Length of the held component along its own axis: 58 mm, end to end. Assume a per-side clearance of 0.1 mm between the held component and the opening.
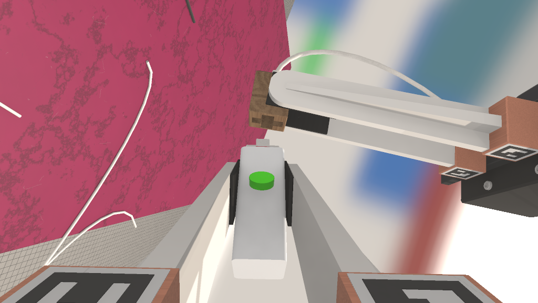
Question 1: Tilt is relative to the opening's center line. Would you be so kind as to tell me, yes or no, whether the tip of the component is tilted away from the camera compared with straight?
Yes

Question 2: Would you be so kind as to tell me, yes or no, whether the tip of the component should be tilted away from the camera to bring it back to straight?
No

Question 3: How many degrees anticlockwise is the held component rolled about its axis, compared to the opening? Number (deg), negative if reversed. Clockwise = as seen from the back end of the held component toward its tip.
3

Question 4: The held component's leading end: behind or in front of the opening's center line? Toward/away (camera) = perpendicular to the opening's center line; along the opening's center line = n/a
in front

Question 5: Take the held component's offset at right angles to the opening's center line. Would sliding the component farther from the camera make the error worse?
No

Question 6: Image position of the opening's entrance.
[267, 122]

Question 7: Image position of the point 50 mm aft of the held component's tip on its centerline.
[259, 250]

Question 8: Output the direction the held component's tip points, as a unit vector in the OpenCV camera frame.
[0.01, -0.78, 0.63]

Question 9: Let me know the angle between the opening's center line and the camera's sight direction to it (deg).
66 degrees

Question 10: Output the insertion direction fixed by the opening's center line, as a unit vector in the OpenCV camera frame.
[0.15, -0.94, 0.32]

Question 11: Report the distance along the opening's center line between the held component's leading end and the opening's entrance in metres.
0.0157 m

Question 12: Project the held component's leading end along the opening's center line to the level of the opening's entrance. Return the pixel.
[267, 119]

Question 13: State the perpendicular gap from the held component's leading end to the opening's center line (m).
0.0032 m
